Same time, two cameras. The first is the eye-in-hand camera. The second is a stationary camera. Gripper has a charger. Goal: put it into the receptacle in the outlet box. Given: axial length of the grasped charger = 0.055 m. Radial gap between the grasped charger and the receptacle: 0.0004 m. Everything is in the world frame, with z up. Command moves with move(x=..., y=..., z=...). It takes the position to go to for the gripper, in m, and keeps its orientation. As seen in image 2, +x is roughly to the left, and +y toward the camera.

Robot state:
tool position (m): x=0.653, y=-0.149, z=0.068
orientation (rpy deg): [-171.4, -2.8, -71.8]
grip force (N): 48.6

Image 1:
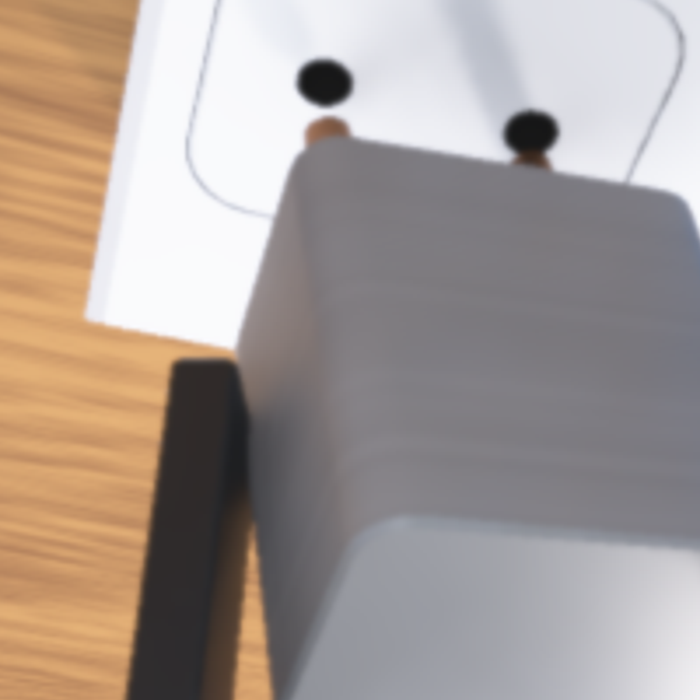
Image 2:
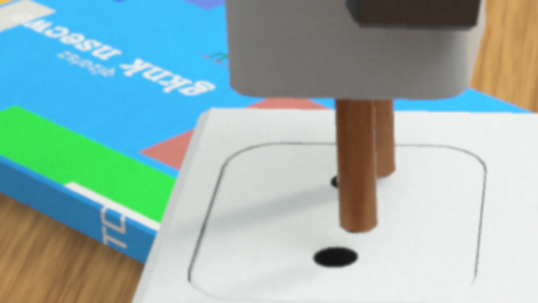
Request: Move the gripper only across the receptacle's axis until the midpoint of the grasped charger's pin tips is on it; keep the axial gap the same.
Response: move(x=0.656, y=-0.148, z=0.068)
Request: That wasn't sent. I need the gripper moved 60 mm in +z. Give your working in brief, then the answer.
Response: Now at x=0.653, y=-0.149, z=0.068
Move by x=0.000, y=0.000, z=0.060
x: 0.653 + 0.000 = 0.653
y: -0.149 + 0.000 = -0.149
z: 0.068 + 0.060 = 0.128
So: move(x=0.653, y=-0.149, z=0.128)
